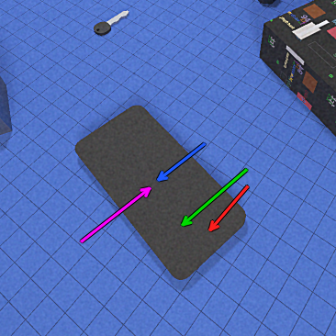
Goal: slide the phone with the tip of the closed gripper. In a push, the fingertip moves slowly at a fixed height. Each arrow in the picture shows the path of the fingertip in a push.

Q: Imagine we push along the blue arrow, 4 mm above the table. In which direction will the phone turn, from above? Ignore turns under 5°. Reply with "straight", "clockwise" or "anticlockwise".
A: straight
